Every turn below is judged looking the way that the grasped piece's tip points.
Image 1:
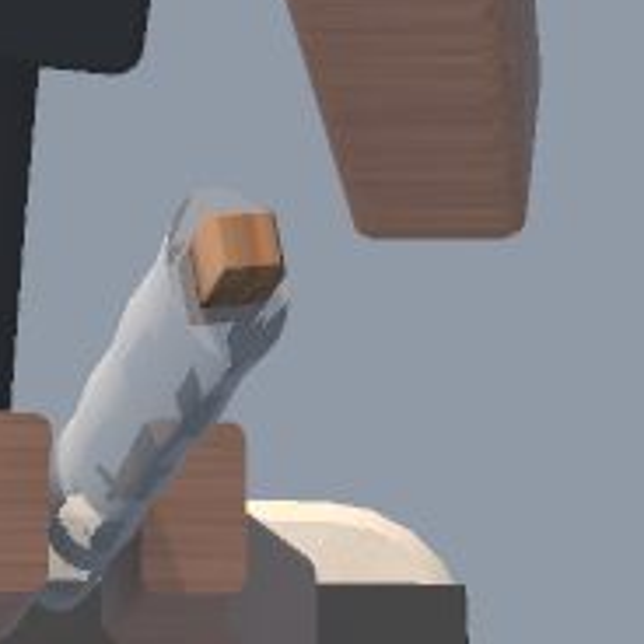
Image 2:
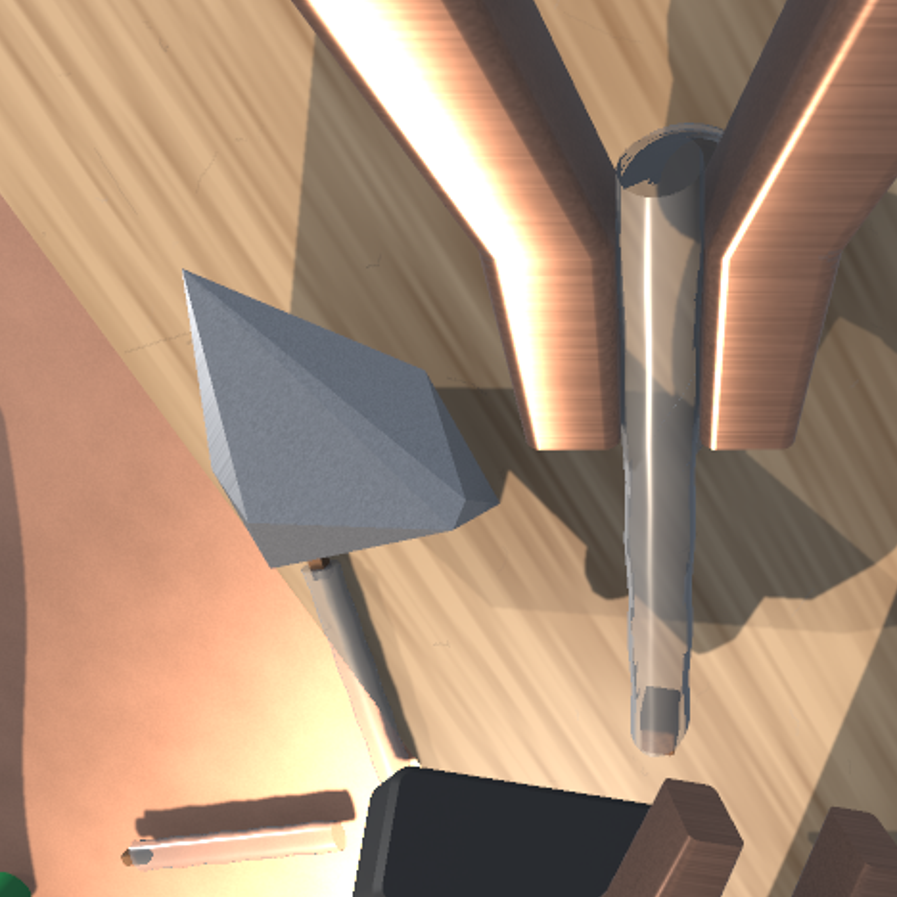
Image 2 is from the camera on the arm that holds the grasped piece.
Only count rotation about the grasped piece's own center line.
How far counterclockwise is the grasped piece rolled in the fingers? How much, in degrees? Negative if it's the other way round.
-10.0
